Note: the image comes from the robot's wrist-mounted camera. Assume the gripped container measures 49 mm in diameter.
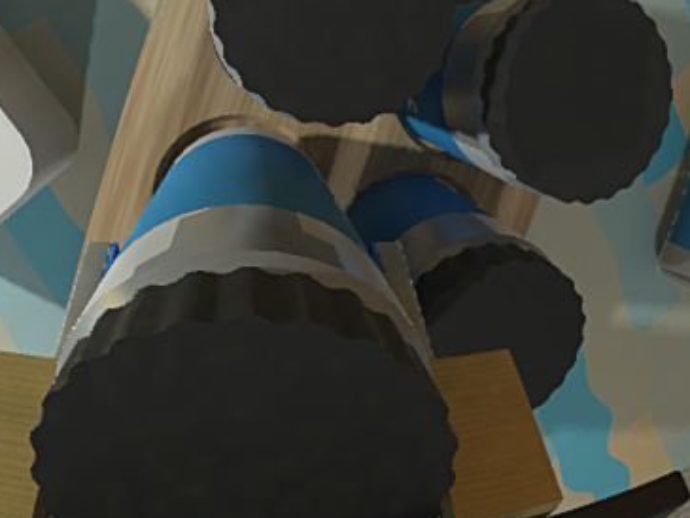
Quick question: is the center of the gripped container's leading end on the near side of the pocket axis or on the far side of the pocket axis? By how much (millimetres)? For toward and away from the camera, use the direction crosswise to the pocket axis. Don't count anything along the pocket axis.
1.0 mm to the near side
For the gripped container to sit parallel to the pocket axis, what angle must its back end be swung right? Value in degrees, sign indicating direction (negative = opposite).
0
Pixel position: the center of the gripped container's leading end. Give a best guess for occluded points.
(243, 206)
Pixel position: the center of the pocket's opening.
(238, 200)
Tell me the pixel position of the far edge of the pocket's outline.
(237, 273)
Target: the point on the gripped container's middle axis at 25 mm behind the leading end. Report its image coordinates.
(243, 232)
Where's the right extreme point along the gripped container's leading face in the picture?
(318, 206)
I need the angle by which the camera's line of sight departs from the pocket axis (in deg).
15
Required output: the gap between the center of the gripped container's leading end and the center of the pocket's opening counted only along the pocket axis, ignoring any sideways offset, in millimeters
10.8
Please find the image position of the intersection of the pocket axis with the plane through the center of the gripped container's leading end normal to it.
(238, 209)
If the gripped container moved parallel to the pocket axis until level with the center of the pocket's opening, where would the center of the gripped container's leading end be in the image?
(243, 197)
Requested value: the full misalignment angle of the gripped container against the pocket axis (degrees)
0
